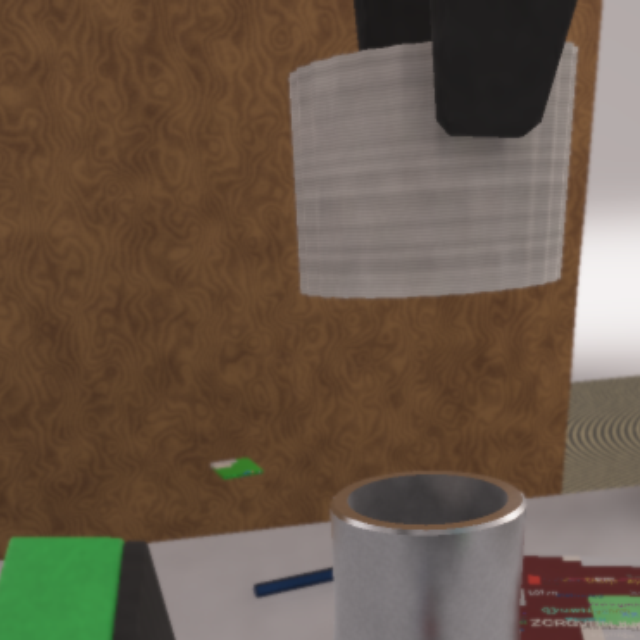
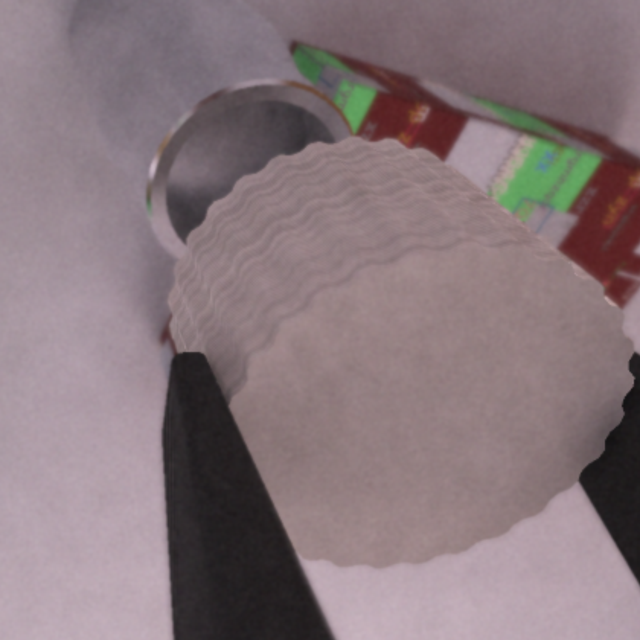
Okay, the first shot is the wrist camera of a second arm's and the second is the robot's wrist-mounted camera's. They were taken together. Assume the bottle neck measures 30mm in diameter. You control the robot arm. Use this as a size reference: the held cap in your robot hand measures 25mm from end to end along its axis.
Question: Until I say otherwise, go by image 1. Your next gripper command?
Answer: It's lined up and straight, so guide it straight on.

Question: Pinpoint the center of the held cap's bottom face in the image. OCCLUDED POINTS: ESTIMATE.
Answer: (427, 283)

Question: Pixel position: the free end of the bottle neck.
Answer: (426, 497)

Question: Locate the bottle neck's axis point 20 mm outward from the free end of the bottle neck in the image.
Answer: (427, 364)

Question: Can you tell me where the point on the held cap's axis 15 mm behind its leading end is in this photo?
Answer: (428, 159)

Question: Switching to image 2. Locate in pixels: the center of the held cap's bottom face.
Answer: (324, 290)

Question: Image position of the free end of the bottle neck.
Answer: (252, 187)

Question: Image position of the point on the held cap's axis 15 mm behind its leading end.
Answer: (376, 364)

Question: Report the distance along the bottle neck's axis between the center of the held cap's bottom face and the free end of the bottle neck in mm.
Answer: 31 mm

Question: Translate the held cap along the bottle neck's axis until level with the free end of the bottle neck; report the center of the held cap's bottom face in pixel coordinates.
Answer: (252, 186)

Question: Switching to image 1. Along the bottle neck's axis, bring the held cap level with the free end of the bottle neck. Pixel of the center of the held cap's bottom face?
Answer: (425, 497)

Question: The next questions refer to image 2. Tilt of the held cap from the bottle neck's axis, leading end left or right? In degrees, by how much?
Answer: 0°
